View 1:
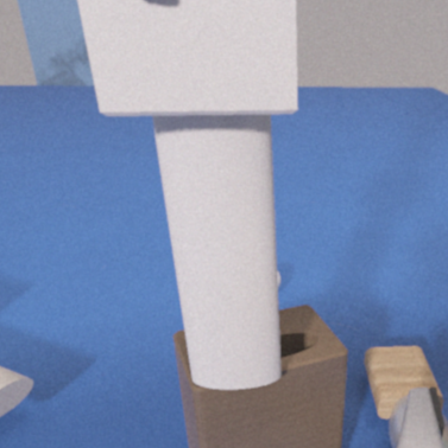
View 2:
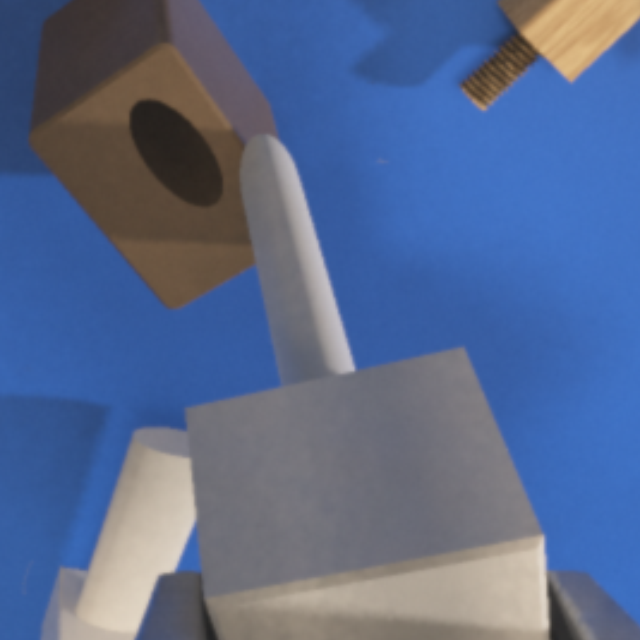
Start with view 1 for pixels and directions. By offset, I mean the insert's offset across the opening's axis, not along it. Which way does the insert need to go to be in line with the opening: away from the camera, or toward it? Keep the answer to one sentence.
It needs to go away from the camera.
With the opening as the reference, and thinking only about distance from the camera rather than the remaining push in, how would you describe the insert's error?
Closer to the camera than the target
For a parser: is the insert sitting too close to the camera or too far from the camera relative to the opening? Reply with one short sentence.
It is too close to the camera.
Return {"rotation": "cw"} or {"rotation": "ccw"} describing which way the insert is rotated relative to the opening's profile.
{"rotation": "cw"}
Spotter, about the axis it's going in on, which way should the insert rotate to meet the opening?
Counterclockwise
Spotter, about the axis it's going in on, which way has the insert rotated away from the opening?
Clockwise
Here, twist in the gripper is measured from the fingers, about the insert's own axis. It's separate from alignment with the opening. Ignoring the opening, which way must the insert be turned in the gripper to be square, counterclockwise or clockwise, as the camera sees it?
It must be turned clockwise in the gripper.
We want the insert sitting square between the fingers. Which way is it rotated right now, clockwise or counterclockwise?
Right now it's rotated counterclockwise, by 15°.
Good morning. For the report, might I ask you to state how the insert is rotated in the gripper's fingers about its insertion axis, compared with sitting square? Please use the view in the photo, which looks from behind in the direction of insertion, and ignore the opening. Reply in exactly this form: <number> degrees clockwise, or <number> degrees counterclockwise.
15 degrees counterclockwise
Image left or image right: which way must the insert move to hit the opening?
Image right
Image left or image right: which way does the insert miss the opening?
Image left
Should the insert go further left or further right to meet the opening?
right
